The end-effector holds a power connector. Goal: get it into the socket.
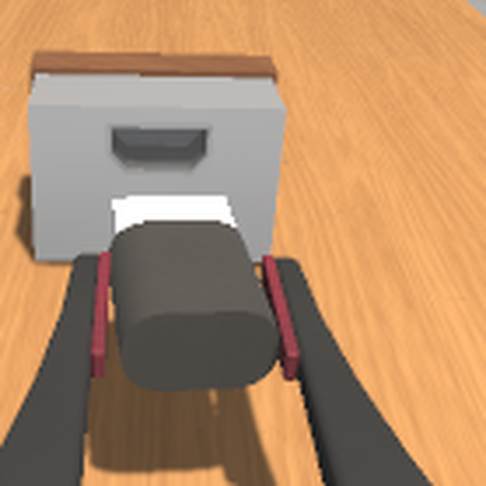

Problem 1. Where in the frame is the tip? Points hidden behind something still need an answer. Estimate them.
(168, 219)

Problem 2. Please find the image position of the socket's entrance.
(159, 149)

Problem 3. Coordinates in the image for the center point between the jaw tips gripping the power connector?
(186, 265)

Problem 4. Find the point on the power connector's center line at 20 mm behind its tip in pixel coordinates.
(180, 268)

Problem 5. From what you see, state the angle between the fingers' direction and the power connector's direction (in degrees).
5

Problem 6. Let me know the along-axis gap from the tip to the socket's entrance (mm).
40.2

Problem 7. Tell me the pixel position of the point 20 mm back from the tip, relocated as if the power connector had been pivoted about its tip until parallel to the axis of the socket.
(173, 269)

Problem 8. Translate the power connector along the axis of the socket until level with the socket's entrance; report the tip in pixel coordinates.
(160, 143)

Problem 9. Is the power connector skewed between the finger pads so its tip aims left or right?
left

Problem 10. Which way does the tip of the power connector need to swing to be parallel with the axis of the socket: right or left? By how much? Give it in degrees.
4° right

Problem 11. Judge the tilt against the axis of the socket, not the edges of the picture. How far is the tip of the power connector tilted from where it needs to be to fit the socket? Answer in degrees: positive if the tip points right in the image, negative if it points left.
-4°

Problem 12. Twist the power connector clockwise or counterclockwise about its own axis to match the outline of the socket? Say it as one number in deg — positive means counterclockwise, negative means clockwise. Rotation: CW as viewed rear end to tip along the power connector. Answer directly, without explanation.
0
